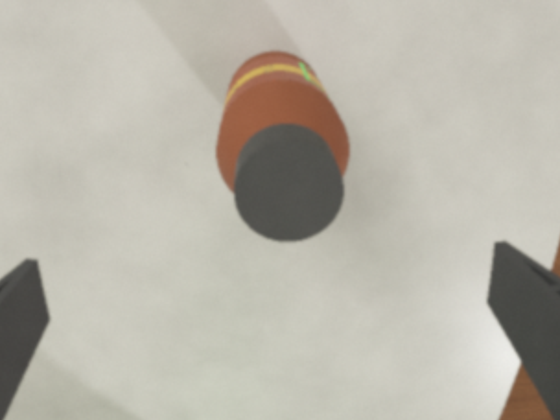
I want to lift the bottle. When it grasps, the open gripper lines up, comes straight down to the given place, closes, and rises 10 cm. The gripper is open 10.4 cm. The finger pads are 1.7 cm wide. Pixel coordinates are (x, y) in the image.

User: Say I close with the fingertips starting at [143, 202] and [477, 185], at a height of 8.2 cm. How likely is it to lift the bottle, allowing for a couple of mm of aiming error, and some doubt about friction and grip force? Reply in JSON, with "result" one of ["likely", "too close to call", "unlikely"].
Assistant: {"result": "too close to call"}
